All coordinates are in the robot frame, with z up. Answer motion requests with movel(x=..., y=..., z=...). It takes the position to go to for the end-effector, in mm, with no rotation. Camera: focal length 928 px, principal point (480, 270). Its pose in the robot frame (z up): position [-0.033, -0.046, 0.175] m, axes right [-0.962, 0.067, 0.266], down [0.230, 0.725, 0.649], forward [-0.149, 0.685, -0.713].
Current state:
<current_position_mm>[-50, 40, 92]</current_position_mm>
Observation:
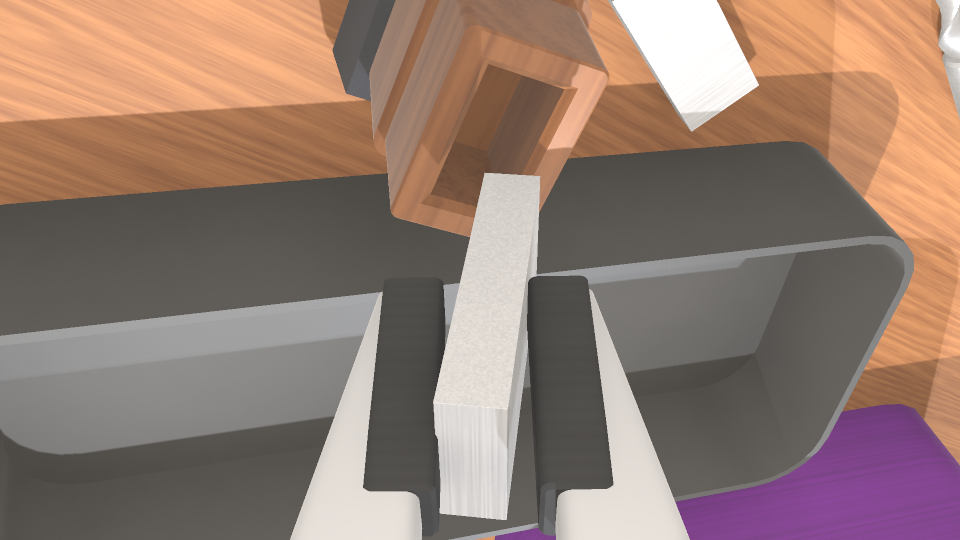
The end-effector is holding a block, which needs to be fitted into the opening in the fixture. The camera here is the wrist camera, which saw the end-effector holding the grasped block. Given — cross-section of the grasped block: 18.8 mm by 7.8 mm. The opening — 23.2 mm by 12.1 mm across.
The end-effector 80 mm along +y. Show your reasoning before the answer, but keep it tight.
Now at [-50, 40, 92]
Move by [0, 80, 0]
x: -50 + 0 = -50
y: 40 + 80 = 120
z: 92 + 0 = 92
Final answer: movel(x=-50, y=120, z=92)
